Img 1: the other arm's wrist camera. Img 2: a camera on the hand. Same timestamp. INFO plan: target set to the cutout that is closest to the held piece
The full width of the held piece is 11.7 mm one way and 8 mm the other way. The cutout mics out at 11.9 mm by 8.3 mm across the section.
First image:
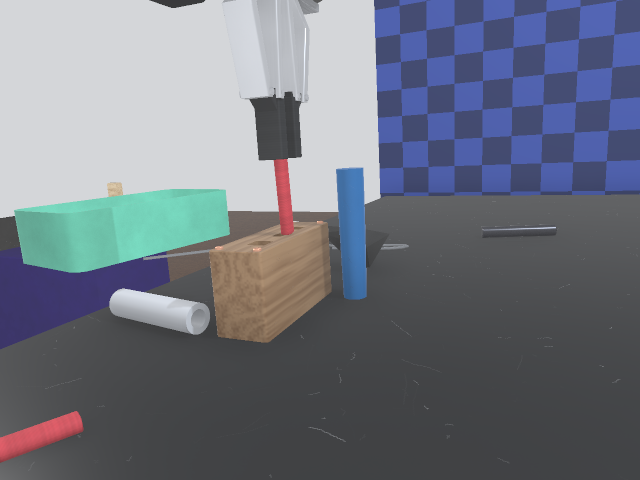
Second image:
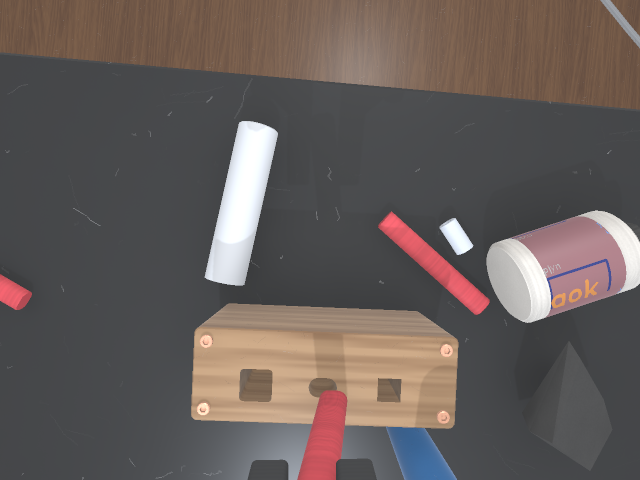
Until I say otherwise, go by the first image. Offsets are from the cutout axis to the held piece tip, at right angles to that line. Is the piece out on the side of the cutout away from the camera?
Yes

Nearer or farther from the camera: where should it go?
nearer

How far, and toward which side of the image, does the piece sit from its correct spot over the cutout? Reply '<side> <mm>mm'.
right 6.0mm

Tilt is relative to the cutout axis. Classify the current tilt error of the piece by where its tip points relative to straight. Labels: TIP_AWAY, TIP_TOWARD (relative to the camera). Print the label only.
TIP_AWAY

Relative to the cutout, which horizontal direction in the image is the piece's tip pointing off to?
Right

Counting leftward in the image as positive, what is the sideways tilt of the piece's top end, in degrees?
2°

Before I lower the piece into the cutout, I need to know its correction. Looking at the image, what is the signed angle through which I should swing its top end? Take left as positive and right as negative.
-2°
